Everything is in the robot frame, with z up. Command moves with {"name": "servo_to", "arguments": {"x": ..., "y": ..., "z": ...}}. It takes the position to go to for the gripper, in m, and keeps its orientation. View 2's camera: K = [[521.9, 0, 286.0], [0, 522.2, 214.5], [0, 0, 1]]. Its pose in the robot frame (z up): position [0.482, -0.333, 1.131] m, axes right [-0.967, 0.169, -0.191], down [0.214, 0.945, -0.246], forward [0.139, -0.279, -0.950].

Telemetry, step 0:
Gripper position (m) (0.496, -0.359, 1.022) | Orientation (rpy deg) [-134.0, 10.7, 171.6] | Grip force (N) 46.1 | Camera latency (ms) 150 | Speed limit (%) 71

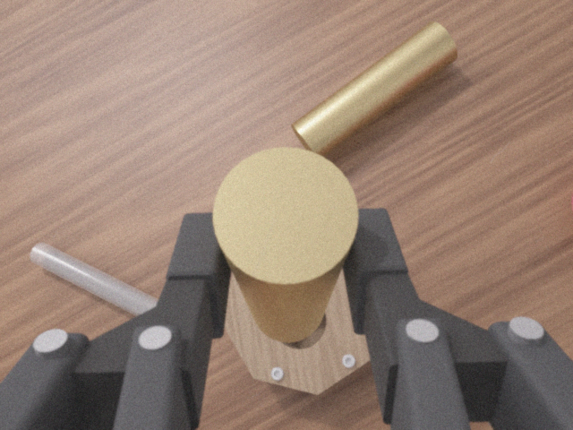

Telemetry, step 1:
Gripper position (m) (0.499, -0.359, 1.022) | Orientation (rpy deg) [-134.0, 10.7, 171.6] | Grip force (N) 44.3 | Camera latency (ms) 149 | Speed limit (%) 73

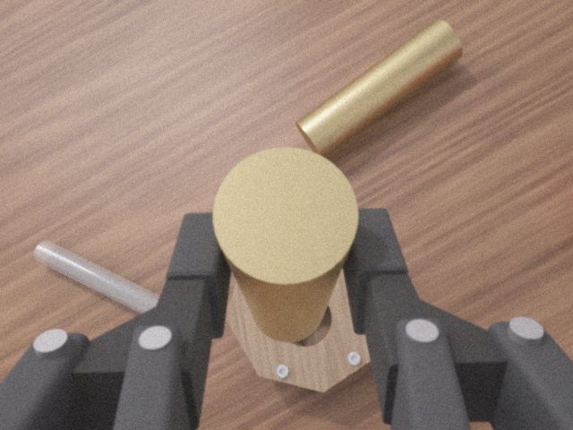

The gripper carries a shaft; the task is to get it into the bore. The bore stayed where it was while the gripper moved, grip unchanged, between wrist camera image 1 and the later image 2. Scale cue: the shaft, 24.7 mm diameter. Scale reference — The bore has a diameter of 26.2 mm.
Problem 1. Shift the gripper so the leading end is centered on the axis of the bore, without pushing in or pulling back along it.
{"name": "servo_to", "arguments": {"x": 0.505, "y": -0.360, "z": 1.022}}
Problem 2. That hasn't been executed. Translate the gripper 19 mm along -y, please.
{"name": "servo_to", "arguments": {"x": 0.499, "y": -0.378, "z": 1.022}}
